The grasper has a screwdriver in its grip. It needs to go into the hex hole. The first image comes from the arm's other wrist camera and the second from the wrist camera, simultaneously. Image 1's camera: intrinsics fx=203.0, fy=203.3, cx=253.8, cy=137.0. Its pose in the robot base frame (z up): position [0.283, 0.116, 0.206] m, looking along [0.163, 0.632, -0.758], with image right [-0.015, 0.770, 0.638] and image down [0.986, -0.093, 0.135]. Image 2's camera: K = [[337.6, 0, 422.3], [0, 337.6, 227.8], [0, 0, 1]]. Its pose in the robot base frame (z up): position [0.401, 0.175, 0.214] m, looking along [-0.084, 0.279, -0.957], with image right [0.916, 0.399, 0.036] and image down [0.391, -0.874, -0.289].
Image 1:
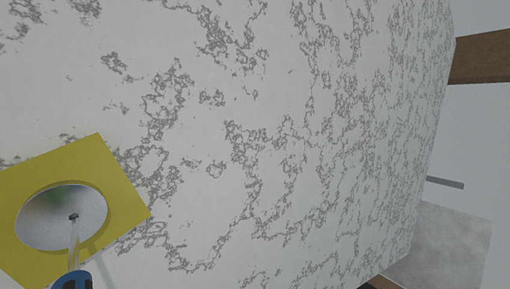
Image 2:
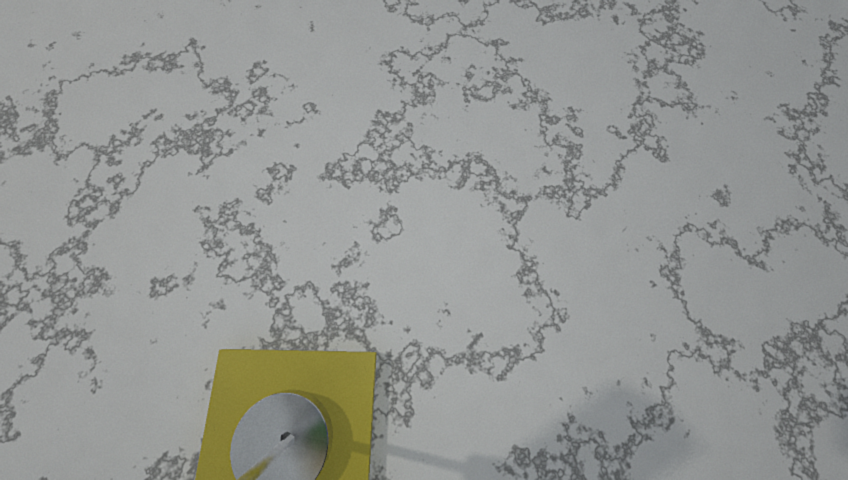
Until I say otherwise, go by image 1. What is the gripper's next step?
Shift the screwdriver 1.2 mm to the left and 2.0 mm nearer to the camera. Then push it straight in.
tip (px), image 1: [75, 220]
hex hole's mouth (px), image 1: [73, 217]
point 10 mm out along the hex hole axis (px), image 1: [73, 223]
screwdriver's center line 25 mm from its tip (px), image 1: [74, 238]
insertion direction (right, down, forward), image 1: [-0.64, -0.14, 0.76]
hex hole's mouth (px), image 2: [286, 438]
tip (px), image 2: [290, 439]
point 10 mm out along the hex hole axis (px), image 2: [278, 445]
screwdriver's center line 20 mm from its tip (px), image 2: [275, 453]
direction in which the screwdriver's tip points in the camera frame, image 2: [-0.04, 0.29, 0.96]
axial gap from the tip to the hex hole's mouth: 1.0 mm
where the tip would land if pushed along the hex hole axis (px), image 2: [291, 438]
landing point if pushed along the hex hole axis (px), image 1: [75, 219]

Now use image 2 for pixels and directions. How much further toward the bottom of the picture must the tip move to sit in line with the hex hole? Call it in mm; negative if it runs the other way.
-0.1
